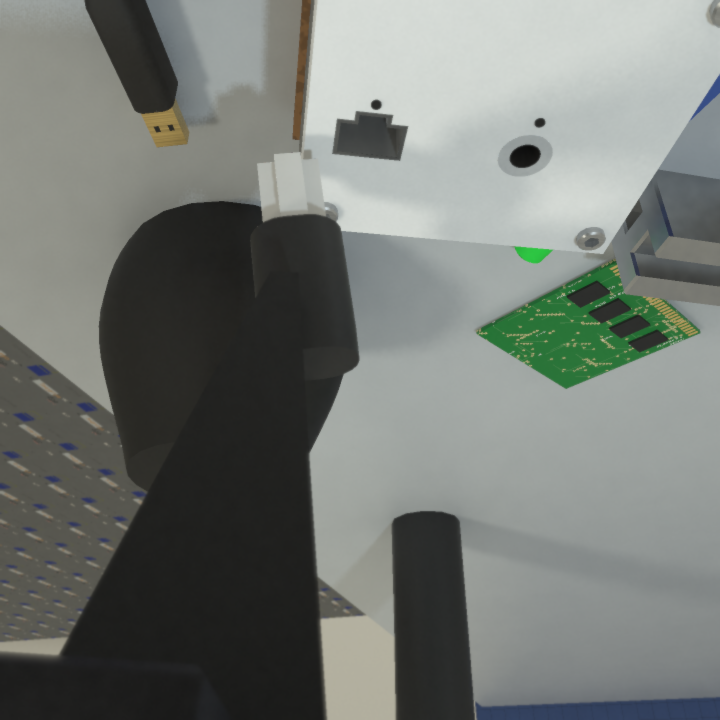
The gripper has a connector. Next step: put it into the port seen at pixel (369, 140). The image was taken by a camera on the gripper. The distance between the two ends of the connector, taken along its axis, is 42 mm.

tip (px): (288, 171)
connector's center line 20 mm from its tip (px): (298, 258)
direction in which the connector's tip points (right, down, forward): [-0.14, -0.90, 0.40]
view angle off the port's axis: 41.1°
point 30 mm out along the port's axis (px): (371, 259)
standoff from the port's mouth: 5 mm
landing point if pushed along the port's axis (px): (289, 153)
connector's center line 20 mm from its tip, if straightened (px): (283, 250)
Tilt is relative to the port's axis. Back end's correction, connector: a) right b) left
b
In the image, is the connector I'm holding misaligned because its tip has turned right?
No
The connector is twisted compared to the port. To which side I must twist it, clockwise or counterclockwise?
Clockwise
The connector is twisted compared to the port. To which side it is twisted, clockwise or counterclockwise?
Counterclockwise
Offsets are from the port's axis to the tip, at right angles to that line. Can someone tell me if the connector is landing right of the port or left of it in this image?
It's landing left of it.
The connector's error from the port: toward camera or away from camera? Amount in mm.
Away from camera, 4 mm.
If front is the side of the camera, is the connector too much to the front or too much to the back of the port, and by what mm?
Too much to the back, 4 mm.
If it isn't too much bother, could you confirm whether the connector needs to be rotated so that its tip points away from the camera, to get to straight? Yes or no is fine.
Yes
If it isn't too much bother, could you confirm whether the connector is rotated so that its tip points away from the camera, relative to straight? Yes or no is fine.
No
